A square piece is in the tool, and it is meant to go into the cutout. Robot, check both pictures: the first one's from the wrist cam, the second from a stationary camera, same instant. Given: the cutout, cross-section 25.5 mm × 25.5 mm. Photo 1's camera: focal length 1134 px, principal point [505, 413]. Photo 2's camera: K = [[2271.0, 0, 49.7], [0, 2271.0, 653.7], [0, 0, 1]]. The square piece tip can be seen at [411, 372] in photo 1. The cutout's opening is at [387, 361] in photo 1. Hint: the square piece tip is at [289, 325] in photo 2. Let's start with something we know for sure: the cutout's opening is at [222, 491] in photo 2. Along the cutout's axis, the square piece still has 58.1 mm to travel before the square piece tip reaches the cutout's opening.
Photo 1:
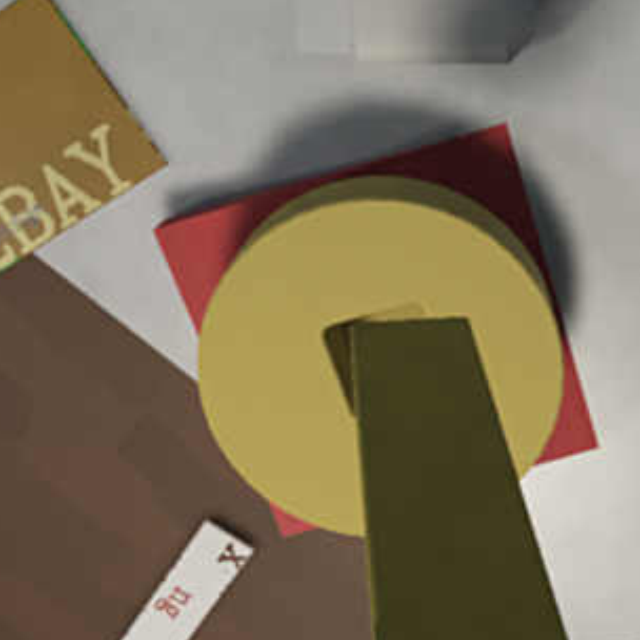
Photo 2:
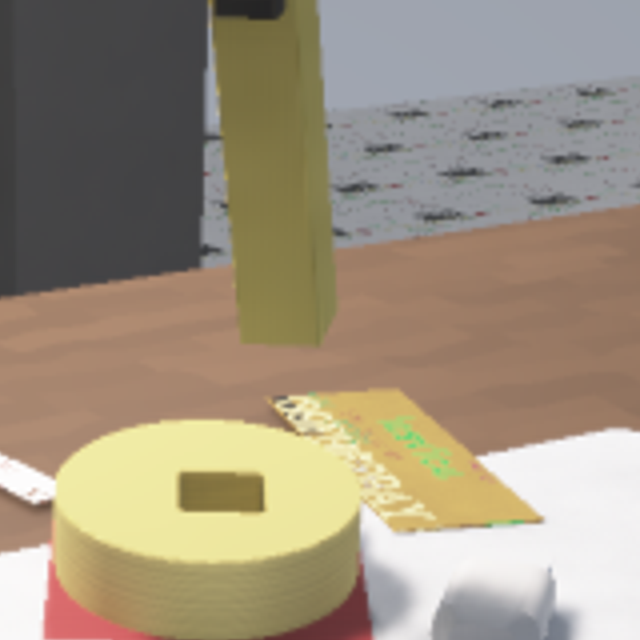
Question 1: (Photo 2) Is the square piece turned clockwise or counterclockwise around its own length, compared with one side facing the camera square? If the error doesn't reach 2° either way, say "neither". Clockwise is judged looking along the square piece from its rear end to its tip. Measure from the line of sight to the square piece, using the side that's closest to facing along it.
Clockwise
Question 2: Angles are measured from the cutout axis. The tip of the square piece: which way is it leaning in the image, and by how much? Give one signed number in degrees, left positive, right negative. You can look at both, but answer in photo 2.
-7°
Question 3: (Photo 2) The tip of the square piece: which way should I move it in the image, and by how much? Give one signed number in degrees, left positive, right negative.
7°
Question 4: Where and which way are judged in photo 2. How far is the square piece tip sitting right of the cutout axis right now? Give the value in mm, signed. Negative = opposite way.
16.7
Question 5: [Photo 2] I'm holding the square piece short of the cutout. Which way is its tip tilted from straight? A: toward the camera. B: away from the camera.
B
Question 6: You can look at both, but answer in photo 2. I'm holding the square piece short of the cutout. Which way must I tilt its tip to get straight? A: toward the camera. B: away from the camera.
A
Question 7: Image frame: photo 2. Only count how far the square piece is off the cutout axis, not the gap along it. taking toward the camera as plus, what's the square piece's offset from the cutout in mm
+12.6 mm
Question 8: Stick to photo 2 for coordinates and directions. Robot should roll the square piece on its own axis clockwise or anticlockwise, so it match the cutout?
anticlockwise
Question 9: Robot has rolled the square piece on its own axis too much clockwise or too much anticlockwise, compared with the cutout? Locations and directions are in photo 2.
clockwise
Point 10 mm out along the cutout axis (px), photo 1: [385, 376]
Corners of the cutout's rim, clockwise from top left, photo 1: [319, 328], [420, 299], [452, 393], [354, 421]
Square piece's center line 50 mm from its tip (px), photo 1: [438, 516]
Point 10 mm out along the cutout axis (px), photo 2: [223, 460]
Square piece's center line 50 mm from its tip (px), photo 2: [275, 154]
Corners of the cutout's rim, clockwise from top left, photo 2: [178, 470], [264, 471], [267, 512], [178, 511]
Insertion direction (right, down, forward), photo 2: [0.01, 0.85, 0.53]
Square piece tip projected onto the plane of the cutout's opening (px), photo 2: [279, 513]
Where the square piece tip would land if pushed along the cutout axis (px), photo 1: [418, 285]
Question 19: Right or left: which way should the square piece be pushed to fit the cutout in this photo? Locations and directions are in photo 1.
It should be pushed to the left.
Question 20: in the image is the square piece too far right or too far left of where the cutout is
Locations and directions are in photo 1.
too far right
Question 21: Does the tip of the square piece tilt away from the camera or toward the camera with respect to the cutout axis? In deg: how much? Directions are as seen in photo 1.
Toward, 5°
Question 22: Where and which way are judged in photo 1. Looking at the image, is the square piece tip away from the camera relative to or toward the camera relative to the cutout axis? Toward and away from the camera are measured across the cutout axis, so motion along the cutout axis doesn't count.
Toward
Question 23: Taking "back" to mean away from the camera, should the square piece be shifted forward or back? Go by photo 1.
back
